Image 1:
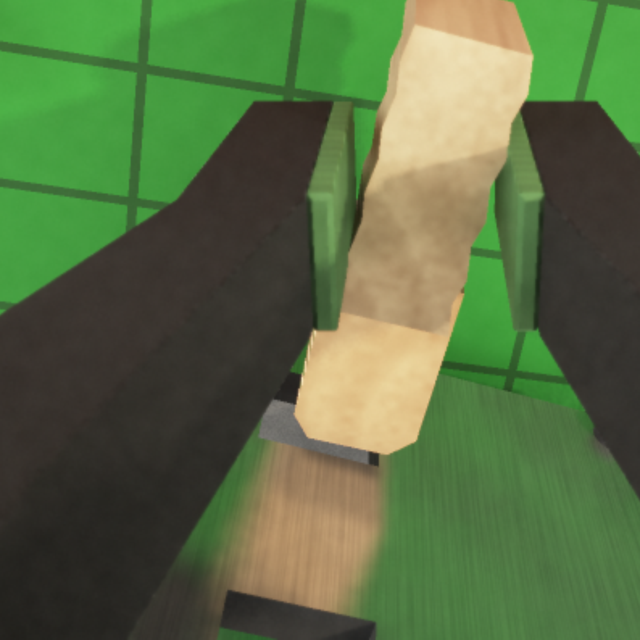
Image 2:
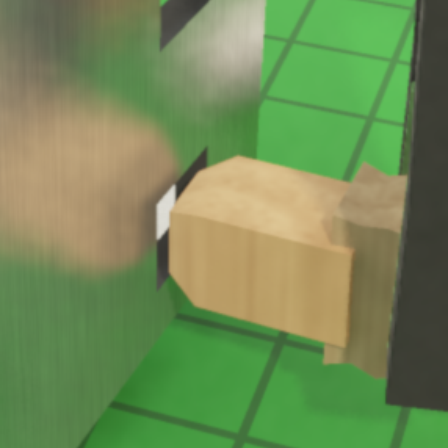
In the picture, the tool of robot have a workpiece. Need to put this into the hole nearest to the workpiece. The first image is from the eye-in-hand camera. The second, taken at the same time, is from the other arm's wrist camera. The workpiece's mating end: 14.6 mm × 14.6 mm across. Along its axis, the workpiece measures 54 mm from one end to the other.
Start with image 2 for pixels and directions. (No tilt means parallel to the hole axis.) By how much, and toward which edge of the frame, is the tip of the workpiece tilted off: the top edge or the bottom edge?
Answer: 3° toward the bottom edge
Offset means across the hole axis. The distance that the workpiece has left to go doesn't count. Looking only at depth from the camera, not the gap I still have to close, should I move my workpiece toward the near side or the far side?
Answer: Toward the far side.
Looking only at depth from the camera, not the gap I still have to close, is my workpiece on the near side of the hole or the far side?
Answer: It's on the near side.
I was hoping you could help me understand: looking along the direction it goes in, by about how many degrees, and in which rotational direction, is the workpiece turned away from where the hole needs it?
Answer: 2° clockwise
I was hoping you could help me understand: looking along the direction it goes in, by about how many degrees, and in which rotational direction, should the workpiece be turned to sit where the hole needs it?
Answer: 2° counterclockwise
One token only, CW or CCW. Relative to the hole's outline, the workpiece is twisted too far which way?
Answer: CW
